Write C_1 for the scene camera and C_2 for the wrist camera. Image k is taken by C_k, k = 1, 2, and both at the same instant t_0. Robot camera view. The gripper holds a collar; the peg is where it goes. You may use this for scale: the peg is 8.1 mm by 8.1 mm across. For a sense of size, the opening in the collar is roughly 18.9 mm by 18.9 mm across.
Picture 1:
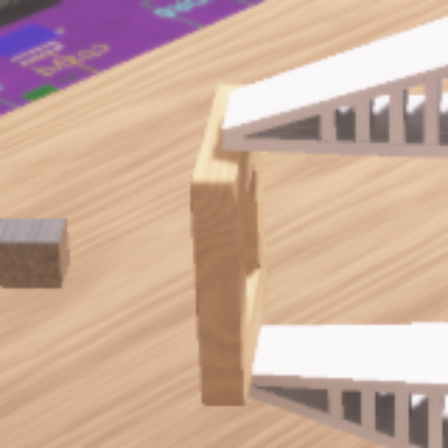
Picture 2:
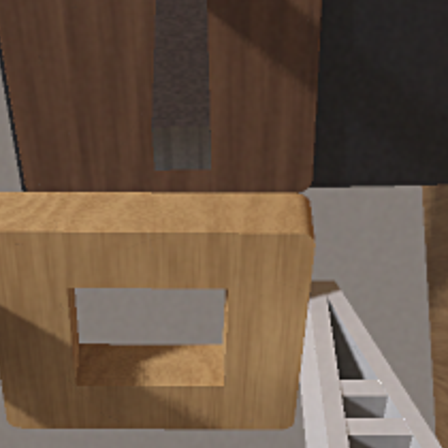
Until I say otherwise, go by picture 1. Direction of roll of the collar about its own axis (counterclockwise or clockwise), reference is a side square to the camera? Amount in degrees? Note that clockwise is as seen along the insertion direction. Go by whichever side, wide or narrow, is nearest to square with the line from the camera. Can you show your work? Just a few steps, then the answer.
Across its leading end, its midline runs from (203, 130) to (215, 349)
Square to the camera, that would run from (210, 119) to (208, 364)
So it's rolled about 27° counterclockwise
Answer: counterclockwise, 27°

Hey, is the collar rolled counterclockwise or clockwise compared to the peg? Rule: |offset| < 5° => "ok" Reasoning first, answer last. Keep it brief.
Across its leading end, its midline runs from (203, 130) to (215, 349)
Matched to the peg, that would run from (203, 132) to (215, 346)
So it's rolled about 2° clockwise
Answer: ok

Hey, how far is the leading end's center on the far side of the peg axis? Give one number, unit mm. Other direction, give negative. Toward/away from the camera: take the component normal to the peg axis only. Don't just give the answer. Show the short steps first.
Picture 1: leading end at (209, 241), peg at (64, 252)
Picture 2: leading end at (150, 297), peg at (182, 148)
Let g be the gap along the axis, d the offset away from picture 1's camera, and s the offset downward in picture 1
s ≈ -2.0 mm
In picture 1 it looks 22.6 mm out along the axis: 0.98 g + 0.18 d = 22.6
In picture 2 it looks 18.8 mm out along the axis: 0.68 g - 0.66 d + 0.33 s = 18.8
Solving: g = 23.9 mm, d = -4.8 mm
Answer: -4.8

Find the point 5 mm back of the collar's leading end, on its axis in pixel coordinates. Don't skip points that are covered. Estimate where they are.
(241, 241)

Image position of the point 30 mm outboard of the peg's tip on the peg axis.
(252, 254)

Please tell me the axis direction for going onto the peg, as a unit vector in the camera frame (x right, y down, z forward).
[-0.99, 0.01, 0.11]

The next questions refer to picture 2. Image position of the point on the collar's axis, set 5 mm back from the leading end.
(149, 328)

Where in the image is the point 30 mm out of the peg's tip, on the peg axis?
(181, 317)

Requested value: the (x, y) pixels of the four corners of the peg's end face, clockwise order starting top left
(151, 127), (210, 126), (211, 169), (154, 170)

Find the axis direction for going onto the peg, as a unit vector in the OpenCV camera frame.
[0.01, -0.65, 0.76]

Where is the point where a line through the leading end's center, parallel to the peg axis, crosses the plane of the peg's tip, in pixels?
(153, 167)

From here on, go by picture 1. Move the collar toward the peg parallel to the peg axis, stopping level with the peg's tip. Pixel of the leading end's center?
(59, 240)

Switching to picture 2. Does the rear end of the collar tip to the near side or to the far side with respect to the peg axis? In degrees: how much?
0°
